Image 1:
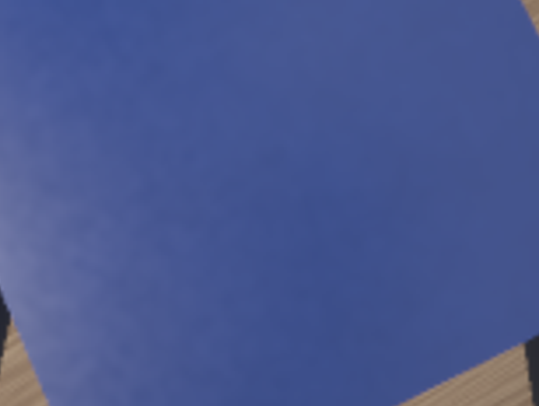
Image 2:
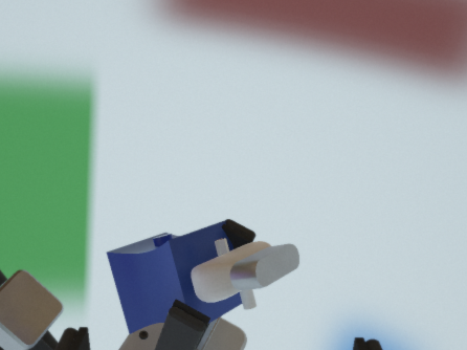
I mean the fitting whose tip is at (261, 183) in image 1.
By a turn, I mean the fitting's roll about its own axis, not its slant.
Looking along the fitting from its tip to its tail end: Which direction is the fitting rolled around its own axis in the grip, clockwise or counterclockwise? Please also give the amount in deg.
clockwise, 28 degrees
